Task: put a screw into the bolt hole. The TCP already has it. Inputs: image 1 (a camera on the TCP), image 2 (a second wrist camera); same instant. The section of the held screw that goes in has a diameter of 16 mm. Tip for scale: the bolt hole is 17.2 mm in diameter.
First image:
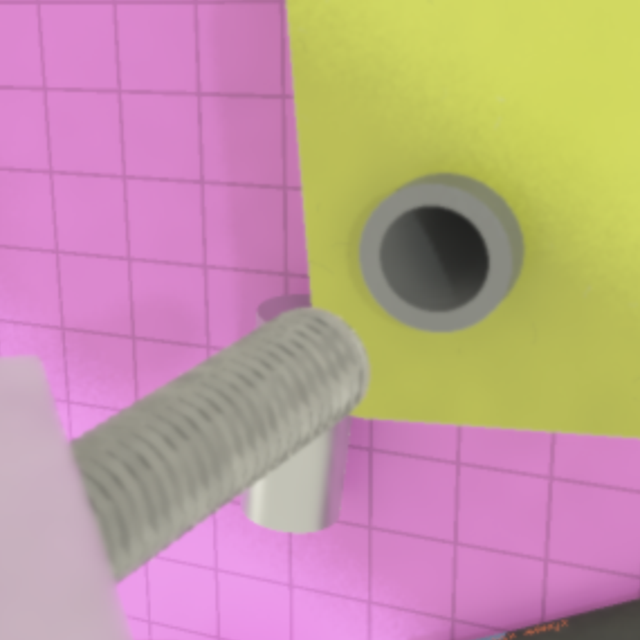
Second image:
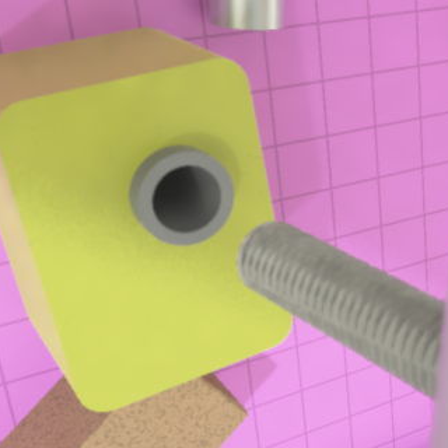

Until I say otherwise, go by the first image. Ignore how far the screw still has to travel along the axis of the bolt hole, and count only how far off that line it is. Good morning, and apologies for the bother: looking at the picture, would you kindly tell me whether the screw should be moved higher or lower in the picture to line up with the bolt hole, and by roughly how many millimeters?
Higher, by 1 mm
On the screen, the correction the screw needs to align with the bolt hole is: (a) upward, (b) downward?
(a) upward
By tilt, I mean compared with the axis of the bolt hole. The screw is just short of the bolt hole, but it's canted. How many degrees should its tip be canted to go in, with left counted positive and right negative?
+7°
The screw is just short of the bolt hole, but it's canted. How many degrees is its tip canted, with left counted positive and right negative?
-7°
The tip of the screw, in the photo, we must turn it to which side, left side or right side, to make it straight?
left
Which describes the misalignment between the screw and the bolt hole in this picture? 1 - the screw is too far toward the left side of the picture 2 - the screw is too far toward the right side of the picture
1
